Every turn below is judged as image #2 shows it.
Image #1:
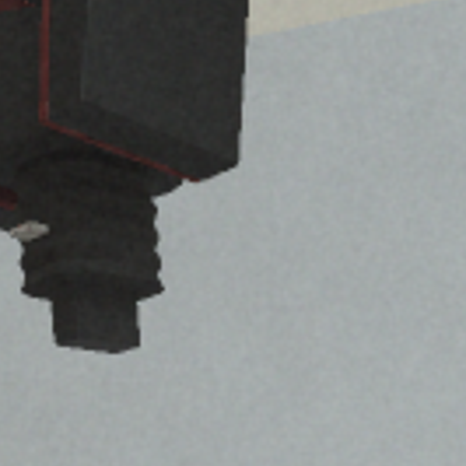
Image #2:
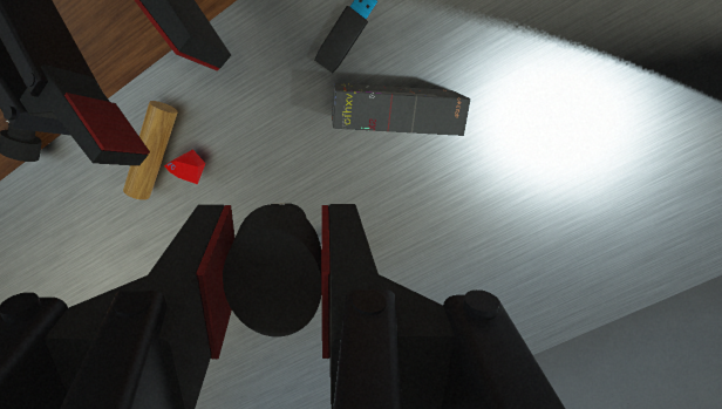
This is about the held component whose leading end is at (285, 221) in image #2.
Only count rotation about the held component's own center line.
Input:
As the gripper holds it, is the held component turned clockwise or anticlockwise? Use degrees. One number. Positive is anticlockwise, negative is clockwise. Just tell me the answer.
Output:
5
